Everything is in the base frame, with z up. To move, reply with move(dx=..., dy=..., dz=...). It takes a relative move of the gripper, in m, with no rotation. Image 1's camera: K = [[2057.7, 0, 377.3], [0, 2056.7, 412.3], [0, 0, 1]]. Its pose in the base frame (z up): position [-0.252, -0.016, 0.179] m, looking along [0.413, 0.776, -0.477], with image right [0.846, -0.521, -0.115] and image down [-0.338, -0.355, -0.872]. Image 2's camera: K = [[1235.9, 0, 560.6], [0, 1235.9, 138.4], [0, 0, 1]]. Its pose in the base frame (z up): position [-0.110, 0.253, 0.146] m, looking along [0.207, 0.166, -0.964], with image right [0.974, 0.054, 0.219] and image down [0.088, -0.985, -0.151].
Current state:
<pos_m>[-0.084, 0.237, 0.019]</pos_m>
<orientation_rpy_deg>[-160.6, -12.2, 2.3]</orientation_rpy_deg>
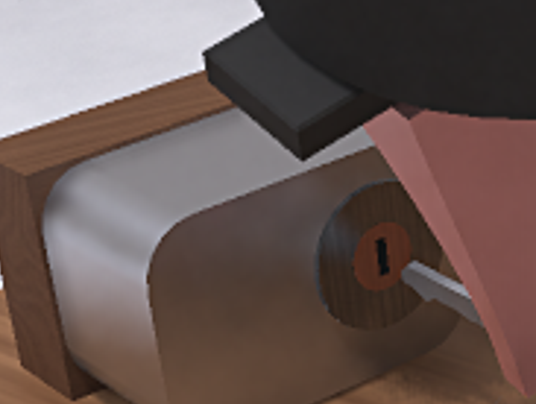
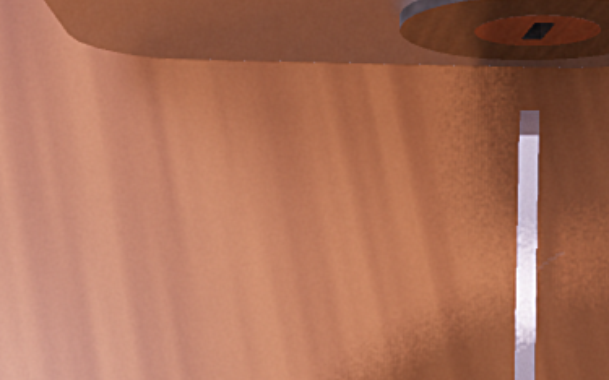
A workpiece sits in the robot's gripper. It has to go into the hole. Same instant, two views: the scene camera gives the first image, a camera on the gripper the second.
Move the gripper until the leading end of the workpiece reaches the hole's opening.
move(dx=0.000, dy=0.008, dz=0.001)

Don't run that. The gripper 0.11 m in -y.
move(dx=0.000, dy=-0.110, dz=0.000)

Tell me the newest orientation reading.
[-160.6, -12.2, 2.3]
